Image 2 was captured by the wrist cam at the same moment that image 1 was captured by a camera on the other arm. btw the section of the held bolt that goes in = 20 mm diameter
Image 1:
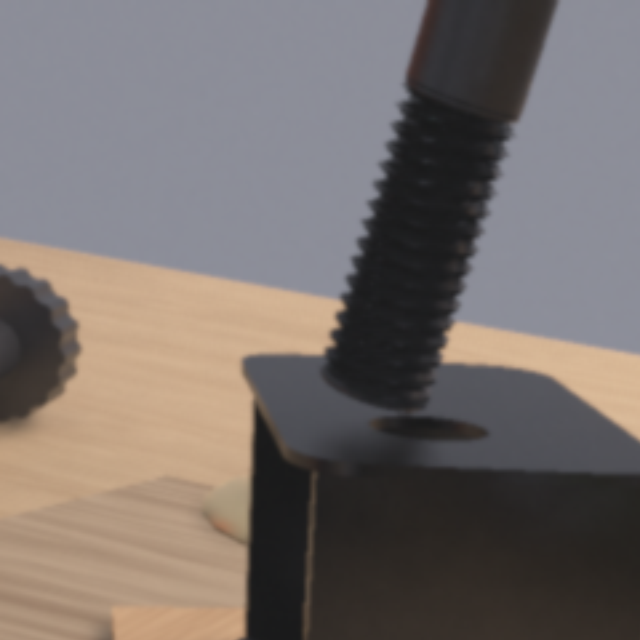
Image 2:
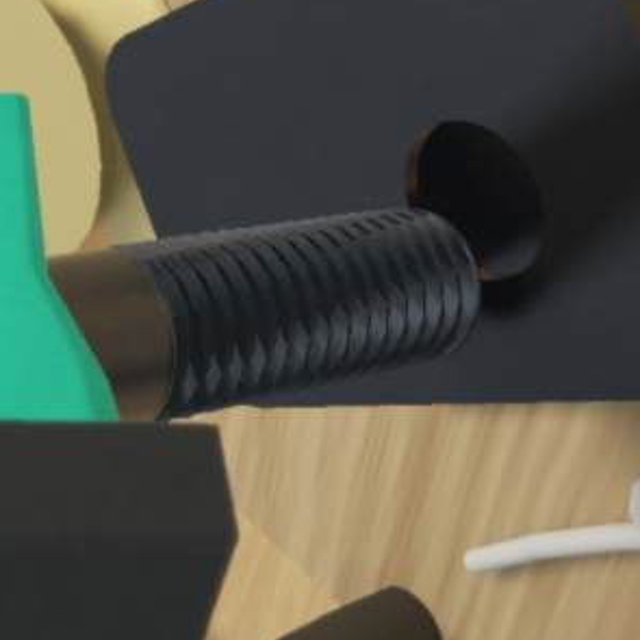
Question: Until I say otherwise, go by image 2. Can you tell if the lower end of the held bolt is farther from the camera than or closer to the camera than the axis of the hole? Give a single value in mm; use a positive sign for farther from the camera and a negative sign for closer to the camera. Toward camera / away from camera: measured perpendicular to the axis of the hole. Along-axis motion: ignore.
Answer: 10
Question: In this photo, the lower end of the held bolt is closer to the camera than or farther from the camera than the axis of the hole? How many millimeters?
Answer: 10 mm farther
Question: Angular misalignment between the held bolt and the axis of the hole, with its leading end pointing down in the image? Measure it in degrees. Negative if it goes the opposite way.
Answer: 10
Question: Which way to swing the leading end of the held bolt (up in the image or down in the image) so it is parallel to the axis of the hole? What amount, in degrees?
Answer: 10 degrees up
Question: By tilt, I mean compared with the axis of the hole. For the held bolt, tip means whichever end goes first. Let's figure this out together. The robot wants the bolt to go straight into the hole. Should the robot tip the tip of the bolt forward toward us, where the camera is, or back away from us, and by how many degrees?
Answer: Forward toward us, 10 degrees.
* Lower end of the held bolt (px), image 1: (372, 390)
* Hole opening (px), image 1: (429, 428)
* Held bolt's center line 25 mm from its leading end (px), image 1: (416, 248)
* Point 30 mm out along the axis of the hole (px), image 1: (442, 244)
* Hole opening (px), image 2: (470, 200)
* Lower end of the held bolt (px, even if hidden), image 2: (416, 283)
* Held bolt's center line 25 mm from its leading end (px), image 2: (276, 309)
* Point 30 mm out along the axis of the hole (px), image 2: (285, 283)
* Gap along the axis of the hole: 4 mm
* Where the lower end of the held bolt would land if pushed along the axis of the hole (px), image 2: (440, 272)
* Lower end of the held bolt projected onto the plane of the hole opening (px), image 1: (371, 414)
